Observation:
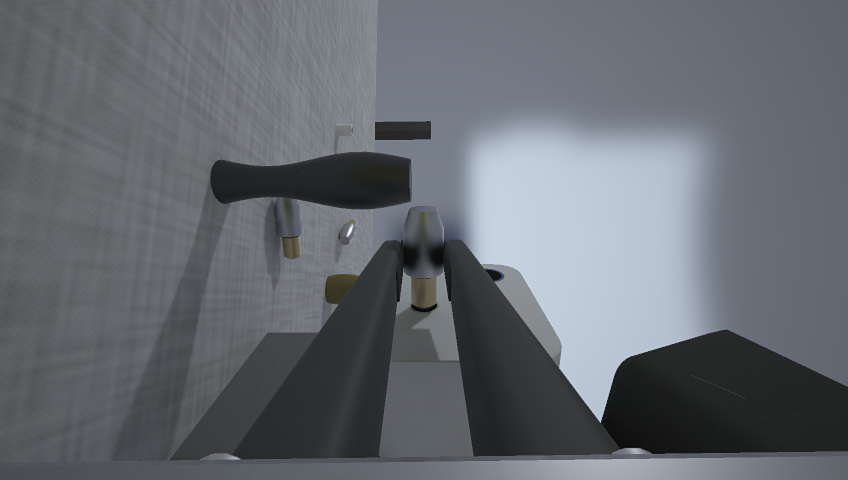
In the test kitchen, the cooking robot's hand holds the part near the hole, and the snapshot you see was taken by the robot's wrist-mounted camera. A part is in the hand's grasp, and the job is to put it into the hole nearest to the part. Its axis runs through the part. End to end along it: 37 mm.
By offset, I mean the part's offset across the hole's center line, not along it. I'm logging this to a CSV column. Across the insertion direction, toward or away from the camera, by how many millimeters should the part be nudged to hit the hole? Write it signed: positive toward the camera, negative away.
-1.9
